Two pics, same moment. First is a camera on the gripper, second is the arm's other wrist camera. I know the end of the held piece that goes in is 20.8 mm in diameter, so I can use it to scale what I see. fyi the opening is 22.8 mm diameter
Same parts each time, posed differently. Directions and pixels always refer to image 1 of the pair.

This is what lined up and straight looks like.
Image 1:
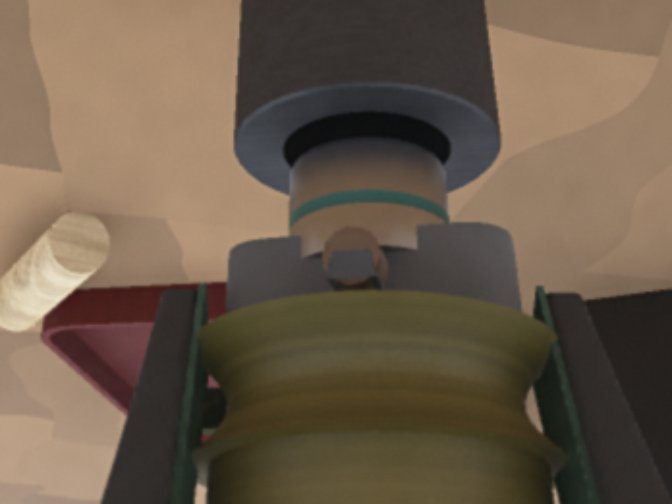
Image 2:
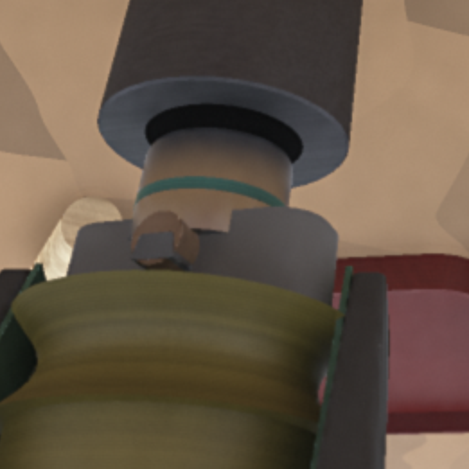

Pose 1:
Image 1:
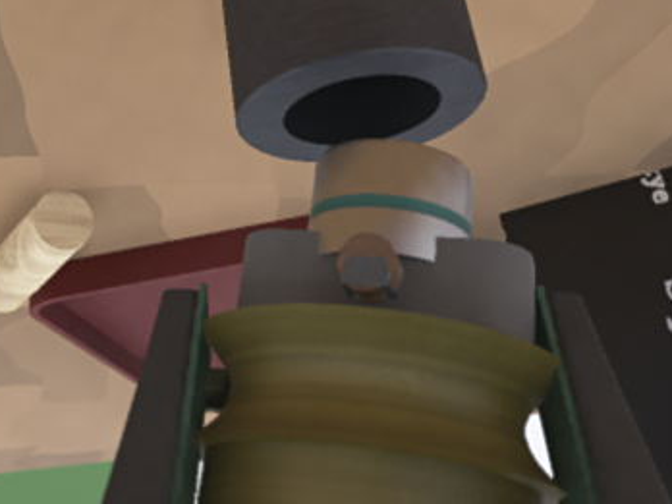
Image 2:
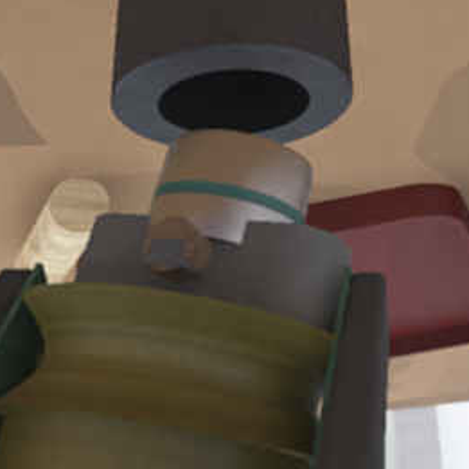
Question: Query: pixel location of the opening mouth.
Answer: x=362, y=112

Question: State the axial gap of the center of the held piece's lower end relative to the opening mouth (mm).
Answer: 10.9 mm

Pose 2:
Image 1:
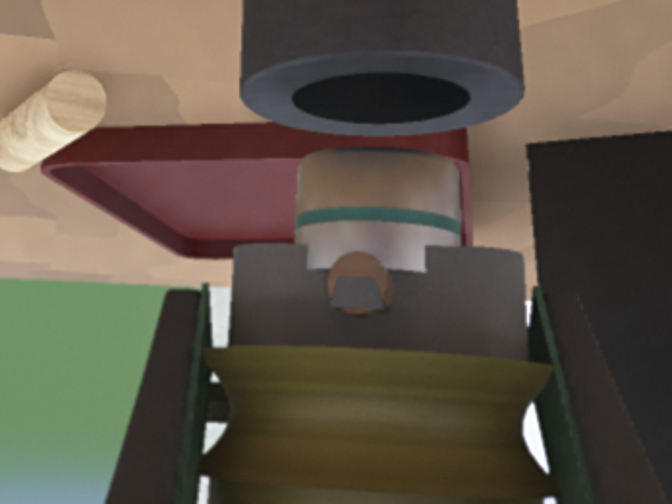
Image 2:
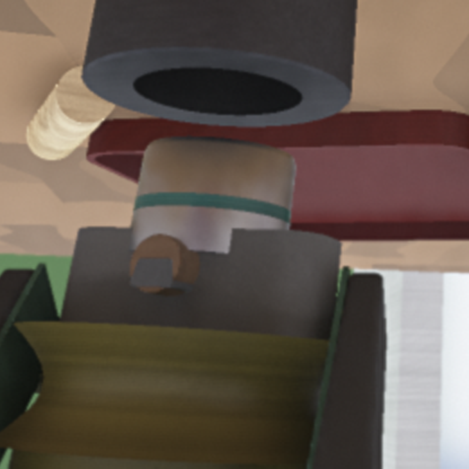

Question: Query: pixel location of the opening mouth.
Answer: x=380, y=100

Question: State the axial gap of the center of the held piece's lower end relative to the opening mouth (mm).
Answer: 6.9 mm

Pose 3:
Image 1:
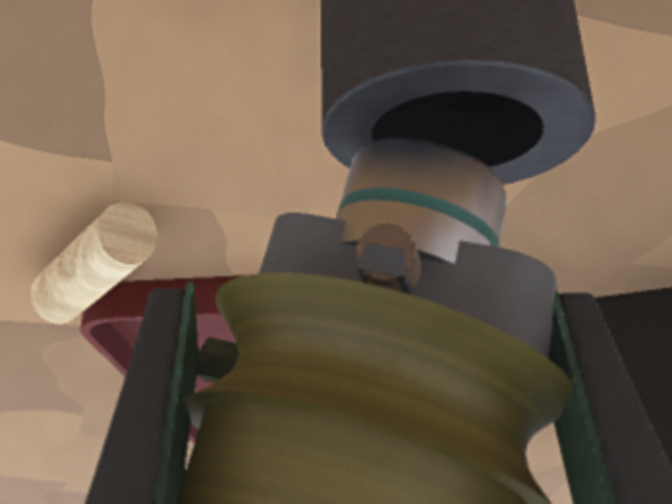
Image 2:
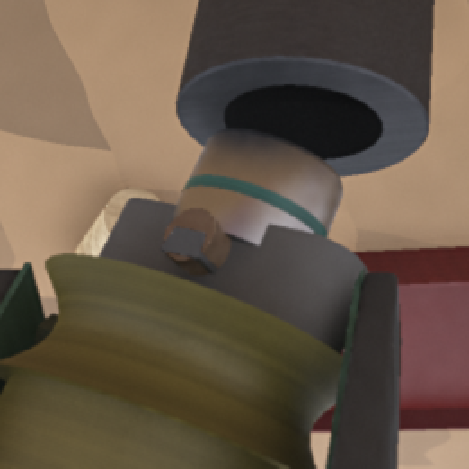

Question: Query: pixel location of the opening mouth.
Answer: x=456, y=134

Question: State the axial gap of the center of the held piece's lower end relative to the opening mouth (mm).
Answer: 4.6 mm

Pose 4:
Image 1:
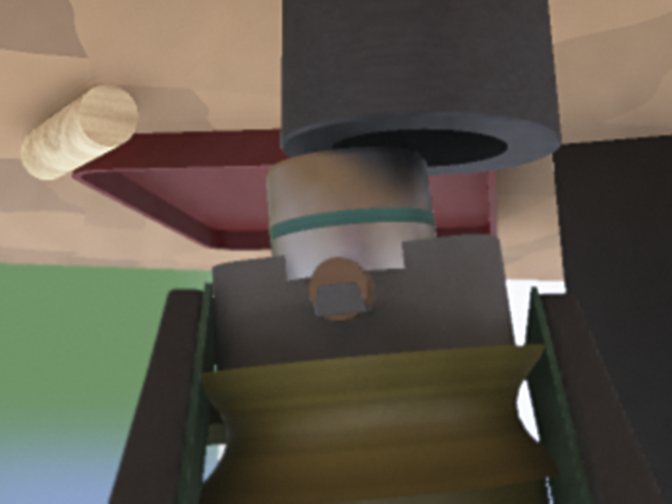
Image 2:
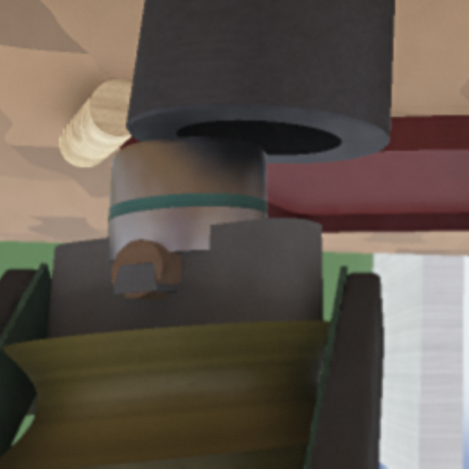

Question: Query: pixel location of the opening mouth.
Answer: x=418, y=149

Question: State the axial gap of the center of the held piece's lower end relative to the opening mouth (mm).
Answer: 2.0 mm

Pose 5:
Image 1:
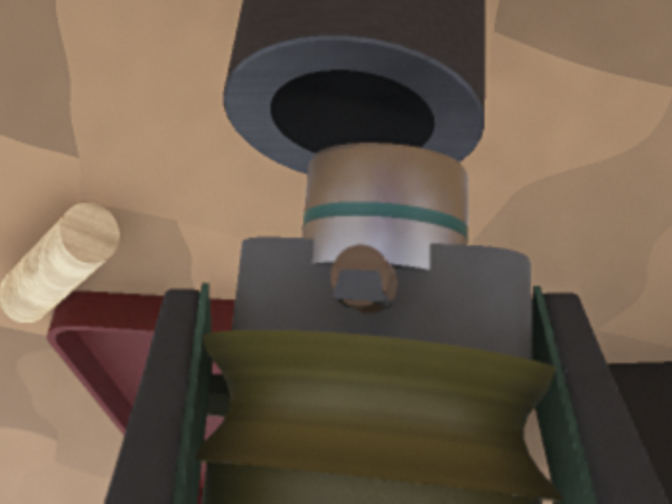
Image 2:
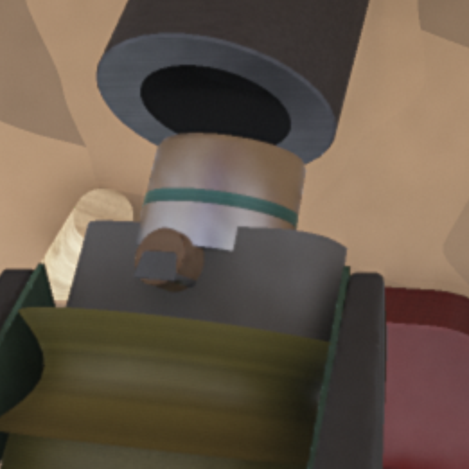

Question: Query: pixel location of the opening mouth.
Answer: x=351, y=118

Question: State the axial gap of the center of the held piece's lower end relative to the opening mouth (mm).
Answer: 7.9 mm
